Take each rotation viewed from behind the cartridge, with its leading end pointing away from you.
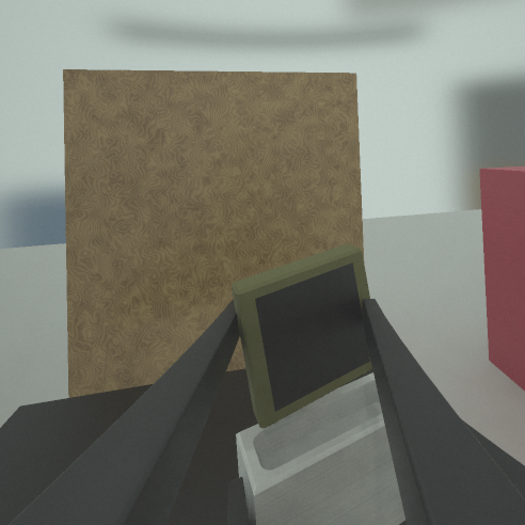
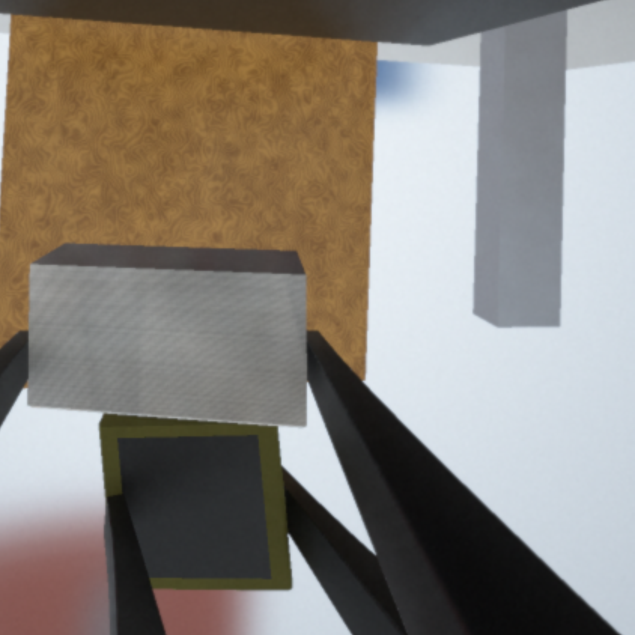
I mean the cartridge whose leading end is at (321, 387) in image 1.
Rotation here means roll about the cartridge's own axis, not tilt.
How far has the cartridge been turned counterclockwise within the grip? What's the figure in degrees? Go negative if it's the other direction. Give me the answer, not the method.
25.9
